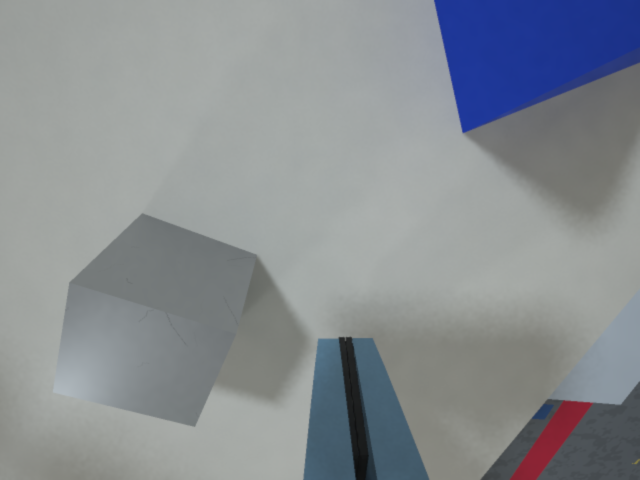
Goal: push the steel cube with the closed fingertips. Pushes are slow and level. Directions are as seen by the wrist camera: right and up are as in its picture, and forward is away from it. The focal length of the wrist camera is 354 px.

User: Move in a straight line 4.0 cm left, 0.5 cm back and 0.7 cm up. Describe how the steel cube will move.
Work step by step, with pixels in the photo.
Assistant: The push goes from [343, 354] to [203, 335].
In the photo, it goes mostly left.
The center of mass is at [167, 315]. Projected to the push's height, it's at [175, 300].
The push's line passes below the center of mass.
Pushing left, below the center of mass, turns it clockwise.
Answer: It slides, and turns clockwise by about 15° (seen from above).
